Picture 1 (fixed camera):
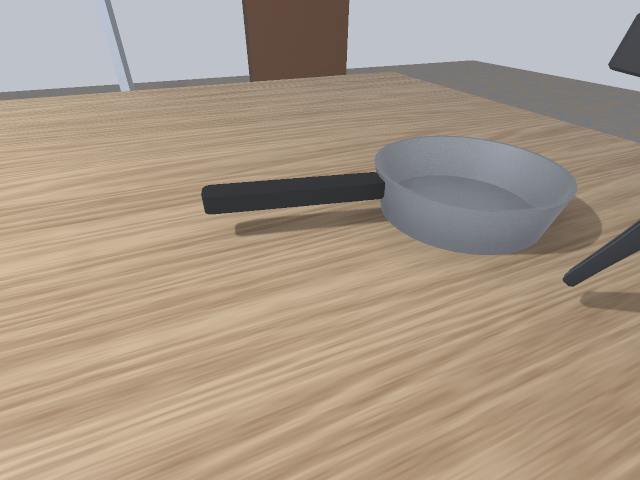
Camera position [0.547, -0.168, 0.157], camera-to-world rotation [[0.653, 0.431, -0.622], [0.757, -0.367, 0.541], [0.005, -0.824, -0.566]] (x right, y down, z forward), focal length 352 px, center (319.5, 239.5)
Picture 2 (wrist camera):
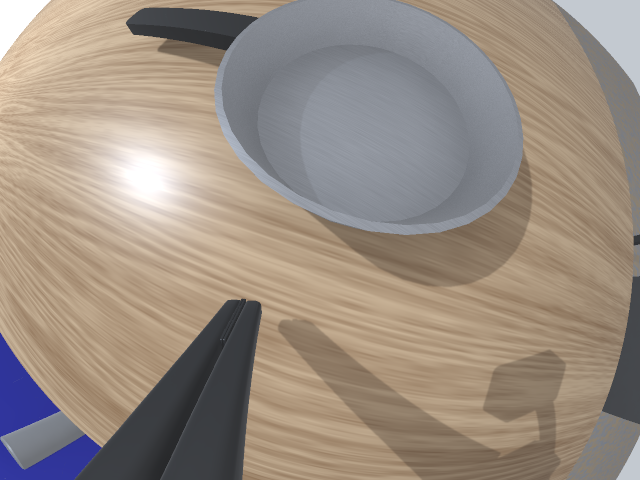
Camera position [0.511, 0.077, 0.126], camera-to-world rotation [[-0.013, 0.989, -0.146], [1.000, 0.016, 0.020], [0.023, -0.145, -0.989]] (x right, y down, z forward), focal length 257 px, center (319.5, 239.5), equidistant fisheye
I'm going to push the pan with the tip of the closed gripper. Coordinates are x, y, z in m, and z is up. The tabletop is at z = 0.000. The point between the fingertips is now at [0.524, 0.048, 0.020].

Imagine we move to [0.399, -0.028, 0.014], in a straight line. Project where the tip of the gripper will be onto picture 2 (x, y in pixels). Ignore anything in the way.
[157, 92]

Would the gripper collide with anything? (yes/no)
no

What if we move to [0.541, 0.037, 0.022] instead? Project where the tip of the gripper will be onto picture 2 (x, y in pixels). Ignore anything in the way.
[219, 344]

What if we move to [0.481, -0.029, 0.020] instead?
[116, 210]

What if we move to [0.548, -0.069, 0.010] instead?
[82, 321]
